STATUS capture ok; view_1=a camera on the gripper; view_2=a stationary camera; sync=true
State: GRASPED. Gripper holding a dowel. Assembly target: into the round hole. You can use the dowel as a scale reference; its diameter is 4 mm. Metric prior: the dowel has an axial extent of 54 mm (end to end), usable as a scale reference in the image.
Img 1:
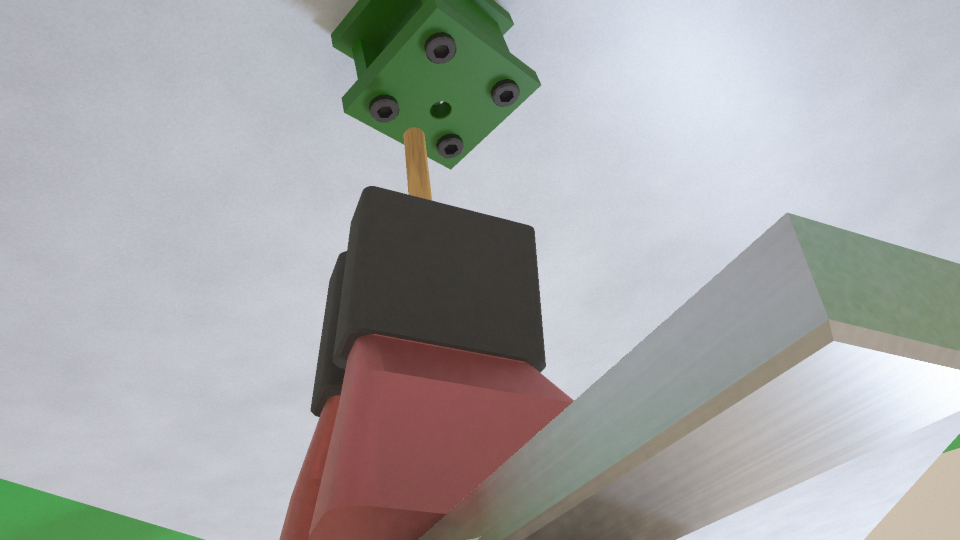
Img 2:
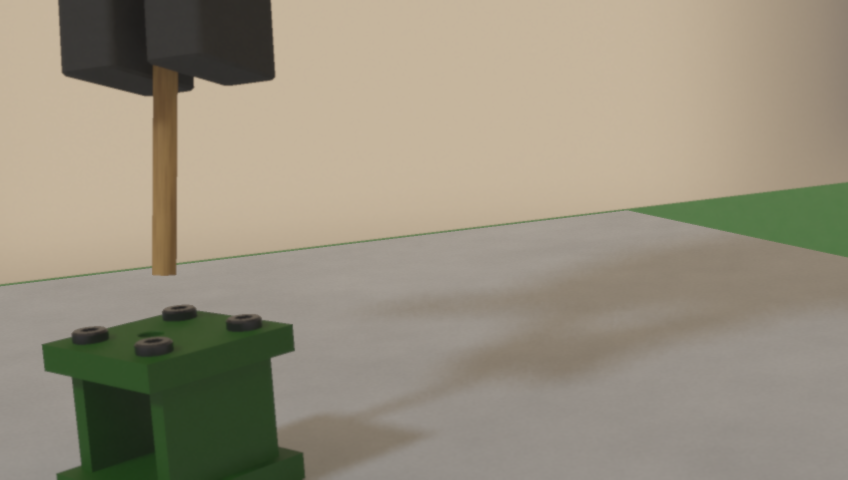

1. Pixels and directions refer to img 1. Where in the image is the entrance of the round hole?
[440, 110]
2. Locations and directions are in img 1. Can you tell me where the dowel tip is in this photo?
[414, 136]
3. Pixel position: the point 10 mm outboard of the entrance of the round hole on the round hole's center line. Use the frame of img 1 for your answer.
[450, 144]
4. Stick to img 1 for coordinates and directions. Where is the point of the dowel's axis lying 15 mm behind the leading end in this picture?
[419, 188]
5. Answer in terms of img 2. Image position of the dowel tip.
[164, 274]
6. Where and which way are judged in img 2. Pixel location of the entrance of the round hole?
[151, 334]
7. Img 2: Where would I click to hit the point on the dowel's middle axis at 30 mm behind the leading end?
[165, 92]
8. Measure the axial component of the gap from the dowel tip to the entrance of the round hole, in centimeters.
0.8 cm
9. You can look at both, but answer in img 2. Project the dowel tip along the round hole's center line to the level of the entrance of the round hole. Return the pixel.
[169, 324]
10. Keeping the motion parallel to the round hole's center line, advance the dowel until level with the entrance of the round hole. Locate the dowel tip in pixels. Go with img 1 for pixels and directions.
[406, 107]
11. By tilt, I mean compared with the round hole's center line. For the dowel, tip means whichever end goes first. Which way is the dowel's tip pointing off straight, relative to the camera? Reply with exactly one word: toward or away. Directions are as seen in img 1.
away
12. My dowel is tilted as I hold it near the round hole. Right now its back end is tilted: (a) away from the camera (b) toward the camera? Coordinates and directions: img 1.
b
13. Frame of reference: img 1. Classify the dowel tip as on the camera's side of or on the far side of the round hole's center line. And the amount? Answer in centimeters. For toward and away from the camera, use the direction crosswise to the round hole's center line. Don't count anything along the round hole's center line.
Camera's side, 0.3 cm
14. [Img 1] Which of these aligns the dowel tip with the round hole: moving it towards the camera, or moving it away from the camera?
Away
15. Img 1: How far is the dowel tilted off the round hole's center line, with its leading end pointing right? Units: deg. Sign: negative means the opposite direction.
5
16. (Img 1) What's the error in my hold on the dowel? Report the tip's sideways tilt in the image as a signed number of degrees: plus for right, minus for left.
5°
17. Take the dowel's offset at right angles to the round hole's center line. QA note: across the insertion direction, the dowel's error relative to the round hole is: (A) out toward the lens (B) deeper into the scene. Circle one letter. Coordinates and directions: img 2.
B
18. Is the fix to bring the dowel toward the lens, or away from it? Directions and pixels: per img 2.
Toward the lens, 6 mm.
